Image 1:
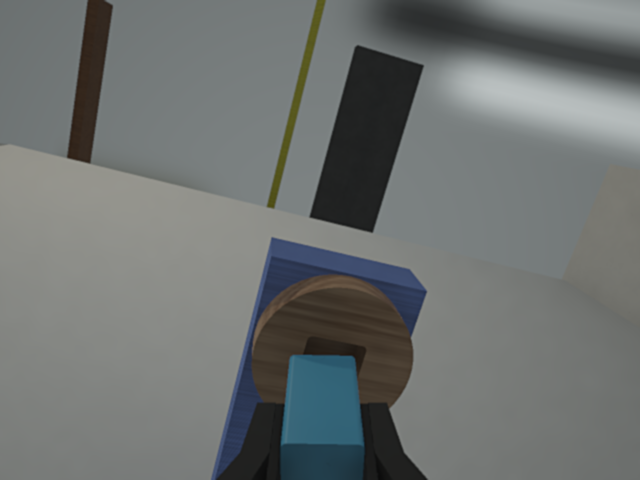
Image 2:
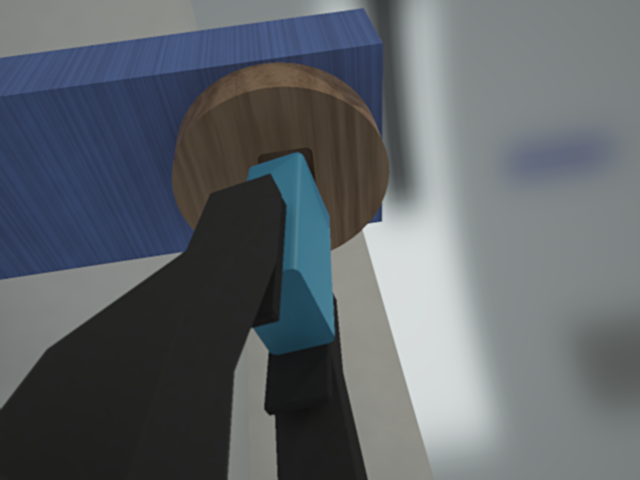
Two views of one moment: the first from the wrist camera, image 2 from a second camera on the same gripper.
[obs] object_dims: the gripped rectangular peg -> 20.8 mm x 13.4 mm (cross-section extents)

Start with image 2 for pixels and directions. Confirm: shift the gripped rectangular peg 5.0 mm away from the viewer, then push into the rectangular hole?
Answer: Not yet. Tilt the gripped rectangular peg's tail end 6 deg to the right and 4 deg away from the viewer, pivoting on its leading end. Roll it 14 deg clockwise, as seen from its tail end. Then make that move, and push it straight in.
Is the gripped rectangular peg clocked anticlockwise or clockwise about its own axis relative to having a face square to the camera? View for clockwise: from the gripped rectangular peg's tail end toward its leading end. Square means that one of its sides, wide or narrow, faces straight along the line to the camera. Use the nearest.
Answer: anticlockwise
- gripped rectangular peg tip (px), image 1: [322, 373]
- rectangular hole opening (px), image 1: [333, 358]
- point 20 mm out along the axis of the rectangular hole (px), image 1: [340, 392]
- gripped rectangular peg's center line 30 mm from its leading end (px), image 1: [322, 442]
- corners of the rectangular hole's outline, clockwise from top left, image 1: [308, 335], [367, 347], [356, 381], [298, 370]
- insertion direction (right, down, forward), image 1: [-0.10, -0.29, 0.95]
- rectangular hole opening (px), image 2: [289, 184]
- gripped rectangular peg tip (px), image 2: [290, 195]
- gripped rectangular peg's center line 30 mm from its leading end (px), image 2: [285, 285]
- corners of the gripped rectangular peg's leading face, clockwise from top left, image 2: [246, 168], [301, 150], [331, 220], [281, 234]
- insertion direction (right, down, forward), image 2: [-0.13, -0.69, 0.71]
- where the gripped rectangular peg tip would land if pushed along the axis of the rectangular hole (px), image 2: [286, 169]
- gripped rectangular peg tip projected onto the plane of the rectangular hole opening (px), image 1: [319, 356]
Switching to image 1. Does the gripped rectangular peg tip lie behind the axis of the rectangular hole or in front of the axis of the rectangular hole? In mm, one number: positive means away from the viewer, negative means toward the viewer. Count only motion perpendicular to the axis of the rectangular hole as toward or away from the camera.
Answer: -2.1
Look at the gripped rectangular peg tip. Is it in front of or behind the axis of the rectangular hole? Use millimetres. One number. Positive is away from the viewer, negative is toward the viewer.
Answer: -2.1
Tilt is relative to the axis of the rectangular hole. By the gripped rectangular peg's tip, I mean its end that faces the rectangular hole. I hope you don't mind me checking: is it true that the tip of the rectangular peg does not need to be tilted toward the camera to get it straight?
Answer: Yes
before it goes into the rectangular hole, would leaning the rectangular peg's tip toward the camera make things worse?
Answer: yes
